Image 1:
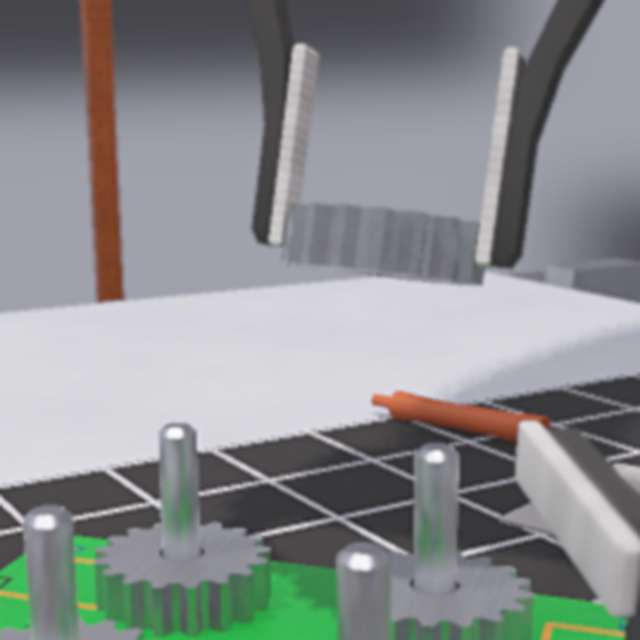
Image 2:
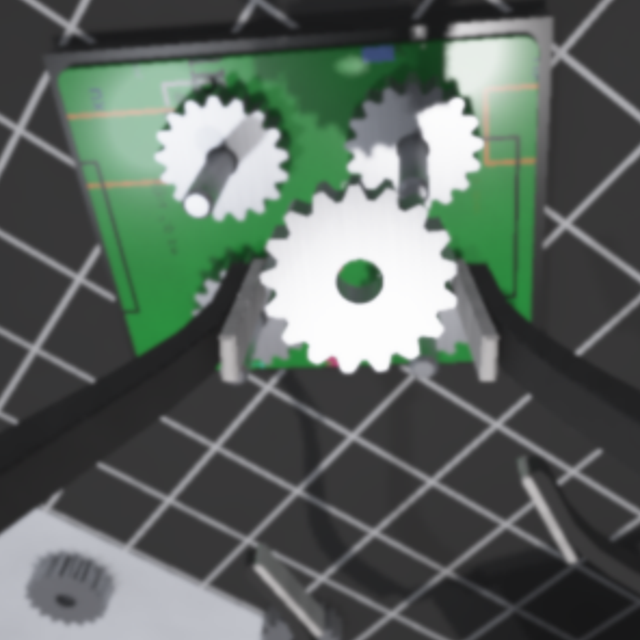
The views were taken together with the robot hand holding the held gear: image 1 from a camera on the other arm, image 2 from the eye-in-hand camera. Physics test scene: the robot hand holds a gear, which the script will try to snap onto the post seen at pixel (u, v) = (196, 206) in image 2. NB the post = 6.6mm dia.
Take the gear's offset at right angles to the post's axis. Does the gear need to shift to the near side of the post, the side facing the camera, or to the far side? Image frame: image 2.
far
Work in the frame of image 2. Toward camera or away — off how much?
15 mm toward the camera.
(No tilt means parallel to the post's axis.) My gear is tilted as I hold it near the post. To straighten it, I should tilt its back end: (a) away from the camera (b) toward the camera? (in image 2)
a
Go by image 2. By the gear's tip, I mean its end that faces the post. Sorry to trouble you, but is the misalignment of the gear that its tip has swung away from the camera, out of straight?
Yes
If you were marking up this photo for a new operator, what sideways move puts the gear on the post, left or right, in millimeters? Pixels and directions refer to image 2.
Left, 31 mm
